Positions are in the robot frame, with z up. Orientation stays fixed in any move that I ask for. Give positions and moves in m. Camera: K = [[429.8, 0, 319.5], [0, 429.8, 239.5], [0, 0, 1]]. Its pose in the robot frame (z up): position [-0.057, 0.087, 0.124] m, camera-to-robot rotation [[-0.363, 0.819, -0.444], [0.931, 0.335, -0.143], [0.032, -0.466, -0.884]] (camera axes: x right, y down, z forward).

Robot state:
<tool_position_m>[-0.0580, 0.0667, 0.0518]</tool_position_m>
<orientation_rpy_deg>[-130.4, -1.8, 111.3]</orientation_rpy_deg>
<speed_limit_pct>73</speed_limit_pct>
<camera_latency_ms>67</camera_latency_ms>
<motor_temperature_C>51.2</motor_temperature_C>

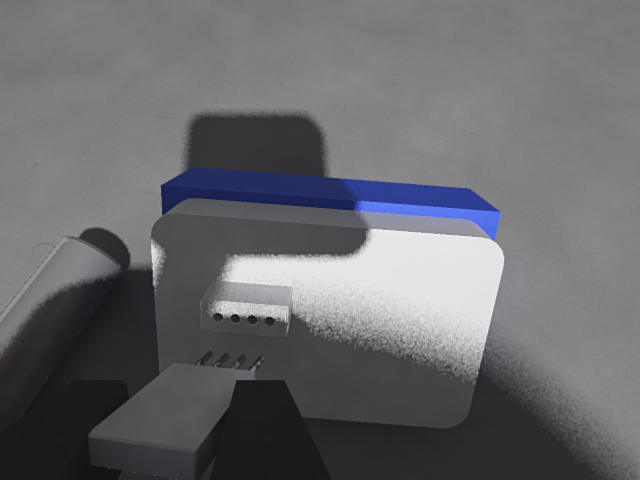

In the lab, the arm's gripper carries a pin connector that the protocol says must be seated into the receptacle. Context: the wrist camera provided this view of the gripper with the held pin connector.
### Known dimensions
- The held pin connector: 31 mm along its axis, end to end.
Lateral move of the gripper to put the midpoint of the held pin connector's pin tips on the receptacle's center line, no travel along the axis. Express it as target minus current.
[-0.0040, -0.0004, 0.0043]
